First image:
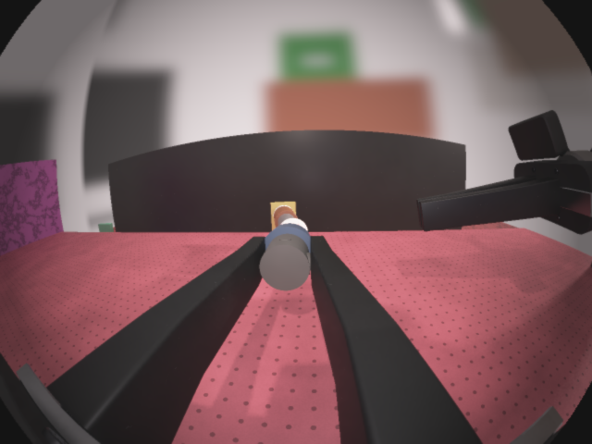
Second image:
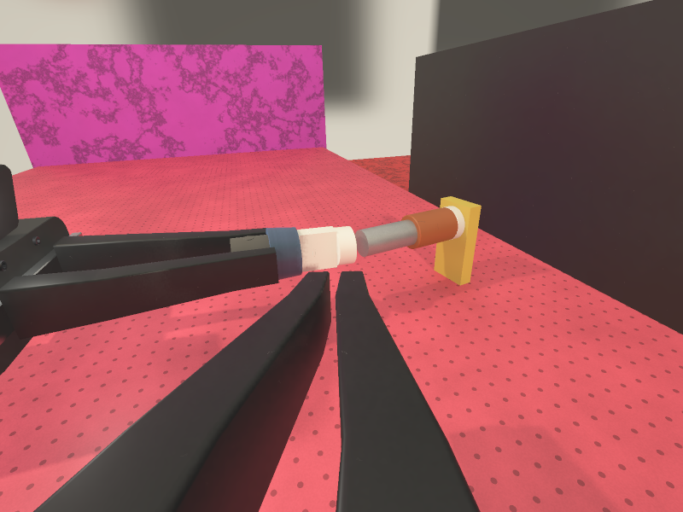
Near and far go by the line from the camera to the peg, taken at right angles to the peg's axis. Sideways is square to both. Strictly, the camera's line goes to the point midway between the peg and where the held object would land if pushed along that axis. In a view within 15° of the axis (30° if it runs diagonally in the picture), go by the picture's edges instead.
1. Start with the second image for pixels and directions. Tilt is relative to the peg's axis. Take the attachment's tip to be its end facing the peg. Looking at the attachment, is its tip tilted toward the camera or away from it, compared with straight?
toward
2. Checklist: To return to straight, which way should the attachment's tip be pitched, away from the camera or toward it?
The tip should be pitched 8° away from the camera.
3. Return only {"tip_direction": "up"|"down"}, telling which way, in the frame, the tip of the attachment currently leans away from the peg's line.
{"tip_direction": "down"}
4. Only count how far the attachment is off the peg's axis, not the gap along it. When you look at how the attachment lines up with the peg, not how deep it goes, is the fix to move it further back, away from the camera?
Yes
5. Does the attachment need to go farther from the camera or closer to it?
Farther from the camera, by 1.8 mm.
